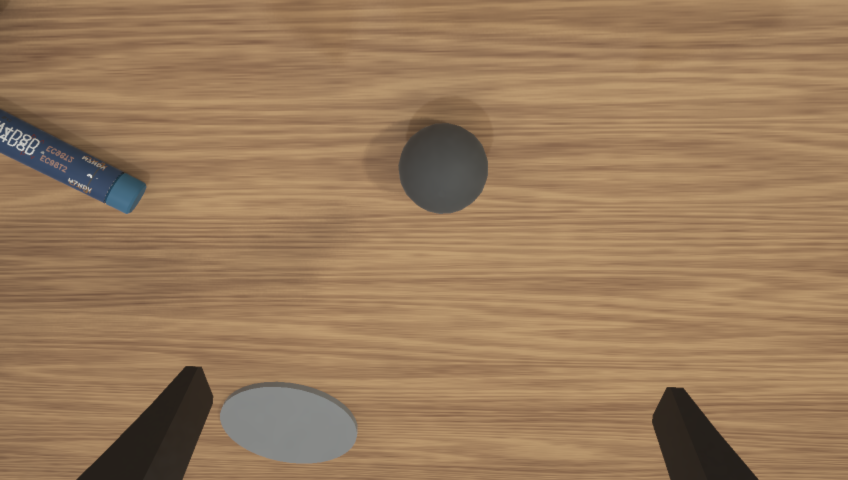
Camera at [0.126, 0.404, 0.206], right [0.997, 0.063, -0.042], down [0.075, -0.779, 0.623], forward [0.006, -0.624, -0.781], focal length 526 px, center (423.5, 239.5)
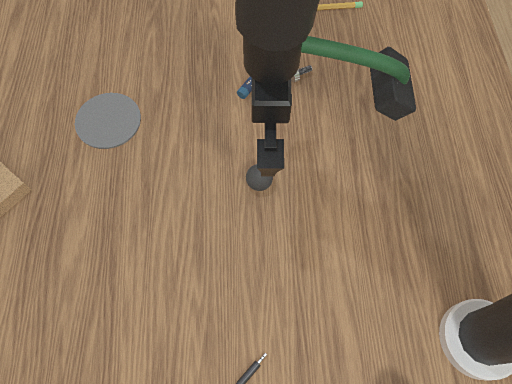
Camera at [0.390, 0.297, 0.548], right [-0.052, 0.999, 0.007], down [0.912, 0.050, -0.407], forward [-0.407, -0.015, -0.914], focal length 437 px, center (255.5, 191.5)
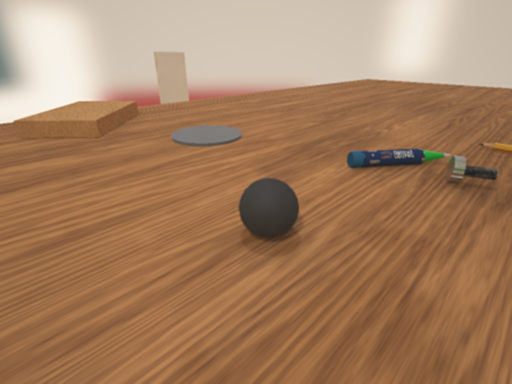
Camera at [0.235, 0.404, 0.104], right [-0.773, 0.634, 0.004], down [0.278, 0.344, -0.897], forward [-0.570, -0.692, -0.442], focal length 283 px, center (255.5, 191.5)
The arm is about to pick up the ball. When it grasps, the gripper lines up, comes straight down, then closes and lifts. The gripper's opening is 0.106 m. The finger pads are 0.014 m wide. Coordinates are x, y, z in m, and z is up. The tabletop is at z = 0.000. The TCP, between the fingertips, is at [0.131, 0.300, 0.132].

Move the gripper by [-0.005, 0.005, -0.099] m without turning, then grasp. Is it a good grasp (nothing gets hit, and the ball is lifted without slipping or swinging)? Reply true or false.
false

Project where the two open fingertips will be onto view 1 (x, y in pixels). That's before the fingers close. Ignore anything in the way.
[286, 155] and [567, 164]

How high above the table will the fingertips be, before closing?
0.033 m

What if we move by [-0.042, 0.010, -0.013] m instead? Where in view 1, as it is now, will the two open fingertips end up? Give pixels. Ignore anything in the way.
[49, 299] and [483, 316]
